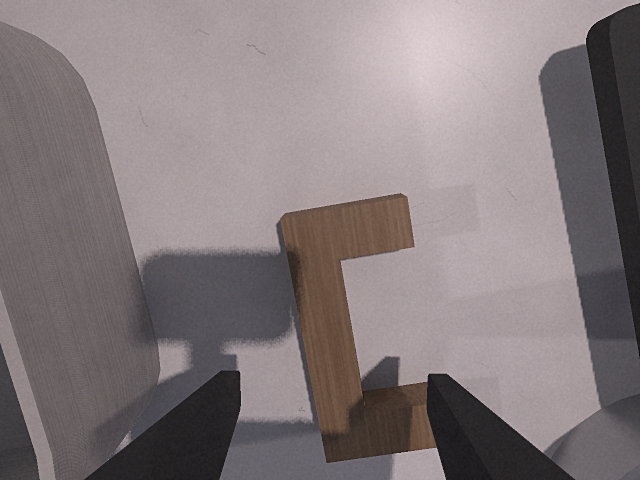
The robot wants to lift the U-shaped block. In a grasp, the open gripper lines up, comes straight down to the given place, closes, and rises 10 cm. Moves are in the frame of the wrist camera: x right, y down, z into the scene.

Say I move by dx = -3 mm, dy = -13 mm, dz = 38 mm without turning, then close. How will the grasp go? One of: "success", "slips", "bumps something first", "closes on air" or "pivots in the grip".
success
